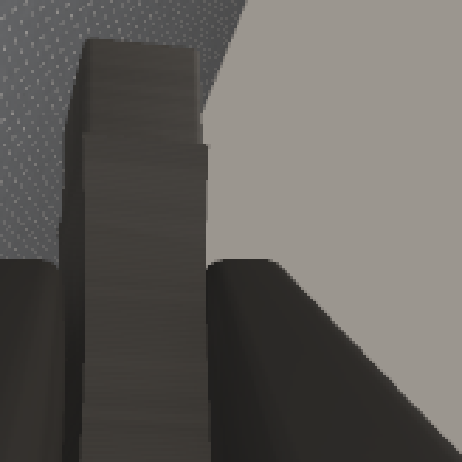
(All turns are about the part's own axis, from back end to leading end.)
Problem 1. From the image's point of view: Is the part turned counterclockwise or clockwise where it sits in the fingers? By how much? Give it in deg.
clockwise, 9.7°
